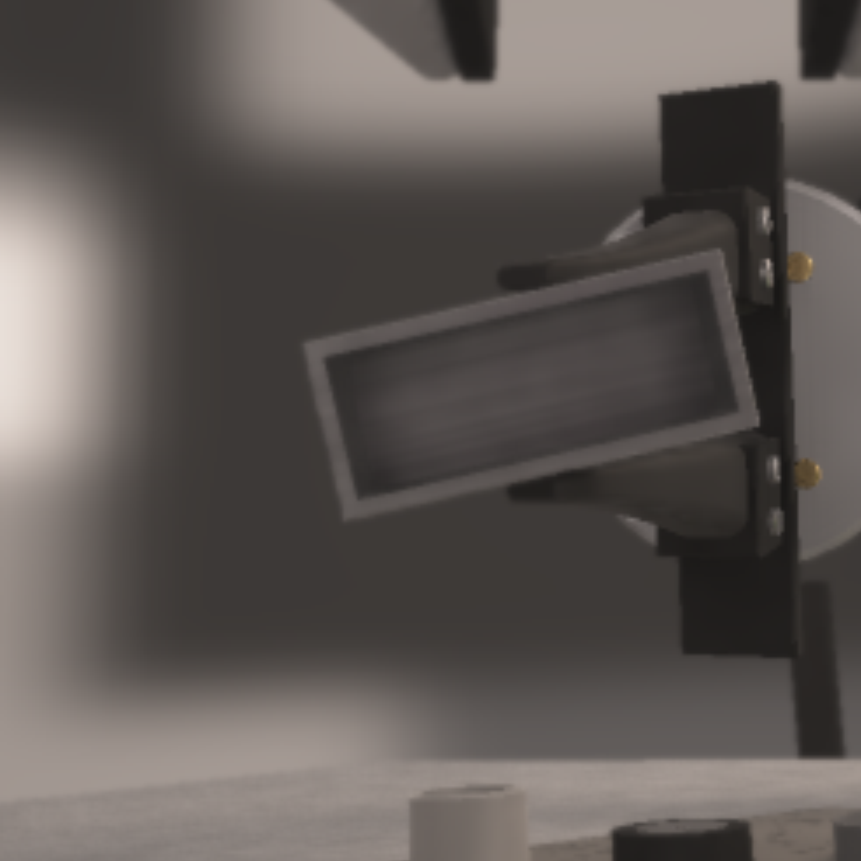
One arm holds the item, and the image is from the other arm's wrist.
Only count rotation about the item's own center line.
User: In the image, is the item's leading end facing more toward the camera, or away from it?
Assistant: toward

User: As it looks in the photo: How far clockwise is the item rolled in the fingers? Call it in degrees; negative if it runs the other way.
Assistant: -10

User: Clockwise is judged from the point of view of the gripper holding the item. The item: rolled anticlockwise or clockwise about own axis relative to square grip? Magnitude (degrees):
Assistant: 10° clockwise
